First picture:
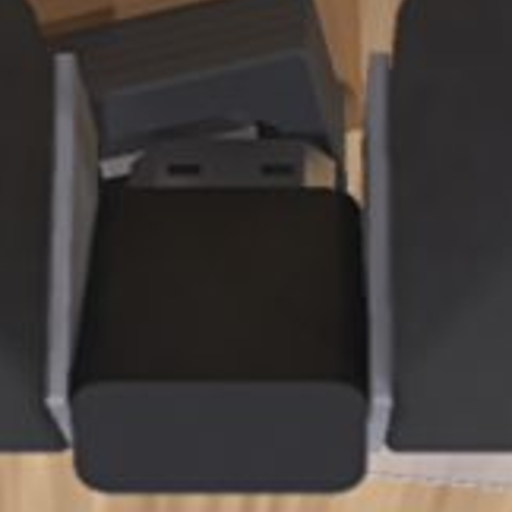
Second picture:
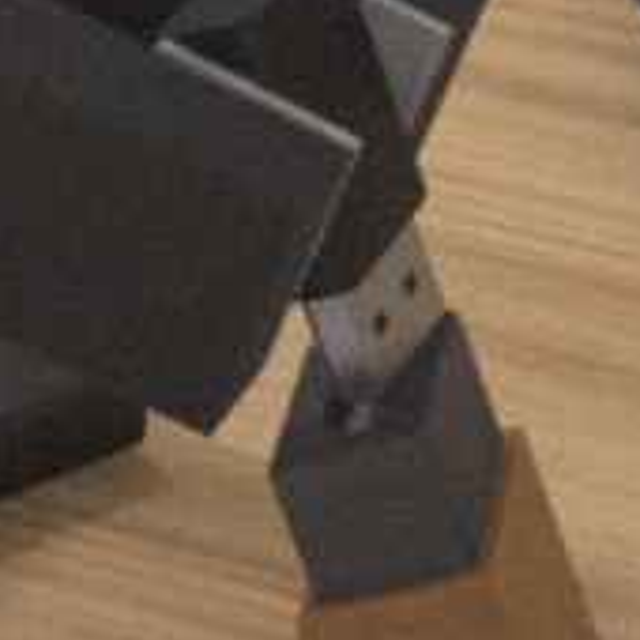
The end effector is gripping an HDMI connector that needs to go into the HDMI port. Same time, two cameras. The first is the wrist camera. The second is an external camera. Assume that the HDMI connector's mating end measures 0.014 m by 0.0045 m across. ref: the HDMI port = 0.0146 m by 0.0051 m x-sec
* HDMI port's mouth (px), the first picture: [178, 158]
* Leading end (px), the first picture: [232, 166]
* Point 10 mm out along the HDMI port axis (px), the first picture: [171, 236]
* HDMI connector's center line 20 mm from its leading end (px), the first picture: [224, 333]
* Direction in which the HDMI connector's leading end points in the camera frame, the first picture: [0.02, -0.59, 0.81]
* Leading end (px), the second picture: [387, 359]
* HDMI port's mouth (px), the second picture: [362, 386]
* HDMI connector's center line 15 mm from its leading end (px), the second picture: [319, 177]
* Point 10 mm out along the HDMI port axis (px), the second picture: [317, 265]
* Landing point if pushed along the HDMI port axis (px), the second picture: [387, 361]
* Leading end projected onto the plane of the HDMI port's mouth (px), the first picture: [232, 165]
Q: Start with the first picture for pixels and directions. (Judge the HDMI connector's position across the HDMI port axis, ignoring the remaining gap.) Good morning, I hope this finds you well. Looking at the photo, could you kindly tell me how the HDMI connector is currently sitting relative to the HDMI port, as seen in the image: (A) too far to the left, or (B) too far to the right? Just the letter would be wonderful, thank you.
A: B
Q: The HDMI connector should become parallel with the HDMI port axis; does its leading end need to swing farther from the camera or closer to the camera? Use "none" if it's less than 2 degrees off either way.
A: none
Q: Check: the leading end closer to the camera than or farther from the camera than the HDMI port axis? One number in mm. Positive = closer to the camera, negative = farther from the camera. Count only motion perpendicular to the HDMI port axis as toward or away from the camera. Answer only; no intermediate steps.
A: -0.2
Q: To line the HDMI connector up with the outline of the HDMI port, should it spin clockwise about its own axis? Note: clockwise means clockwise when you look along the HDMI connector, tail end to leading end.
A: No
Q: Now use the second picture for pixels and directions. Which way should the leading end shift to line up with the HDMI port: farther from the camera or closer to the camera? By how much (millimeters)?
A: 3.0 mm closer
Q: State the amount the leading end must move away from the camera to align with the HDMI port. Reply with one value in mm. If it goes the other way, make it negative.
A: -3.0
